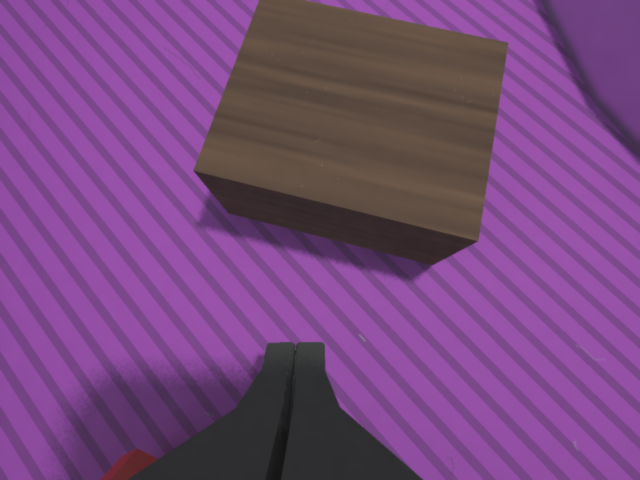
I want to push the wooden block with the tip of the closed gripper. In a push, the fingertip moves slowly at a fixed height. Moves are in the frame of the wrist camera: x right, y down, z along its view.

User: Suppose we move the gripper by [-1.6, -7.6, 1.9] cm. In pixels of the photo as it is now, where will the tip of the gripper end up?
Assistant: [251, 118]

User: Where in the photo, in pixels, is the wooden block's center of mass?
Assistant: [353, 137]

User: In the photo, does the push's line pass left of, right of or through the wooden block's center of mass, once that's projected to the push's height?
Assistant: Left of it

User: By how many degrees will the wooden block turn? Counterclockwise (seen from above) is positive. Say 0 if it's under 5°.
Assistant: -34

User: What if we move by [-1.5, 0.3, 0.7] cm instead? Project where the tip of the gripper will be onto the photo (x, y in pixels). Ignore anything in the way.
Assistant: [247, 364]
